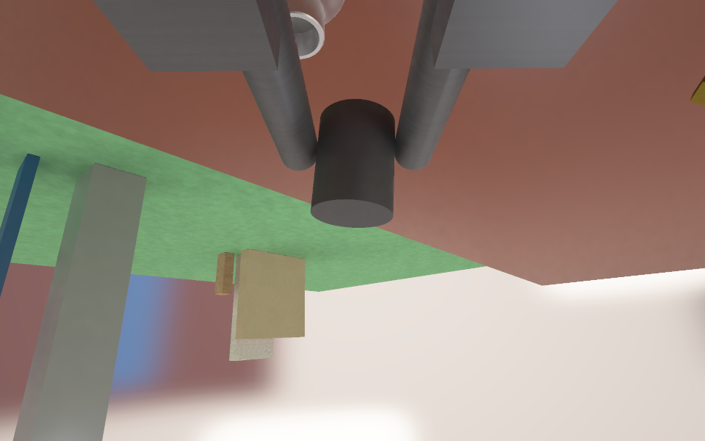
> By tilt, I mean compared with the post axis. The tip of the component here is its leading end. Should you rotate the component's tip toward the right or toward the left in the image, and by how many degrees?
Toward the left, 6°
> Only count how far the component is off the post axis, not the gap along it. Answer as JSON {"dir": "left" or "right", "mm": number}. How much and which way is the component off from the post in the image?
{"dir": "right", "mm": 20.2}
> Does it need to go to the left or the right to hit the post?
left
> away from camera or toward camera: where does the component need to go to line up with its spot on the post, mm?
toward camera, 1.5 mm
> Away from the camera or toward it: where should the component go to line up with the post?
Toward it
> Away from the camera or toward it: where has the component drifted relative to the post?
Away from it
